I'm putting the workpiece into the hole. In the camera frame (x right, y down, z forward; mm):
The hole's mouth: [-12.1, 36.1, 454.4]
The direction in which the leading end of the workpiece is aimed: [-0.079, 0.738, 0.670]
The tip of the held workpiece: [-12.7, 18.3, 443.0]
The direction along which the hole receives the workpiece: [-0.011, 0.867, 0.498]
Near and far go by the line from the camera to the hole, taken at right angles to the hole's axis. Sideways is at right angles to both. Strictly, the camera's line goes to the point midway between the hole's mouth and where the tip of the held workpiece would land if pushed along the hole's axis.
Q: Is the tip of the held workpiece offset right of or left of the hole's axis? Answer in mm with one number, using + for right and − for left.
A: -0.9
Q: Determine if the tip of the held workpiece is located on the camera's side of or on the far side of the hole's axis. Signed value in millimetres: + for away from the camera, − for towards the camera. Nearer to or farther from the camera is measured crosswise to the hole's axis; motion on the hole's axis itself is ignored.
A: -1.0
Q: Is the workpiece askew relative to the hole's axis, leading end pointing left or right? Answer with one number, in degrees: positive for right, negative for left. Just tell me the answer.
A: -4
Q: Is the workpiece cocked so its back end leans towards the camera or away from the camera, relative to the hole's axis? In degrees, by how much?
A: 12° towards
